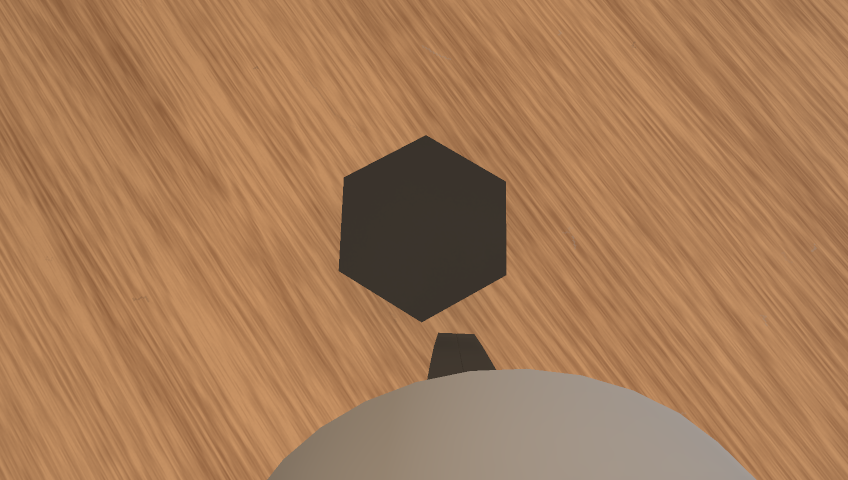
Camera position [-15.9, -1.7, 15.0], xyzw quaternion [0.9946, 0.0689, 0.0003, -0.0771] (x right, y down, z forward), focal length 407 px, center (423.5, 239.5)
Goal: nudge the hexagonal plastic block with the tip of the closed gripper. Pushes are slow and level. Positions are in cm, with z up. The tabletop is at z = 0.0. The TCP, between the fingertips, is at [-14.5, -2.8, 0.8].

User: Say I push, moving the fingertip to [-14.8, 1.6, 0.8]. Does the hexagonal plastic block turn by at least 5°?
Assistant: Yes

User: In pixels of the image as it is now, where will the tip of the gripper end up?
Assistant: [462, 215]

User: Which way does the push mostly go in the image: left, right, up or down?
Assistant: up

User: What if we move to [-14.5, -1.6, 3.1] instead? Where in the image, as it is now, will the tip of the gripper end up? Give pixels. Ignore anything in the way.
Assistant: [467, 308]

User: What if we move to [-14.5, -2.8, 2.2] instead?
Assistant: [459, 345]
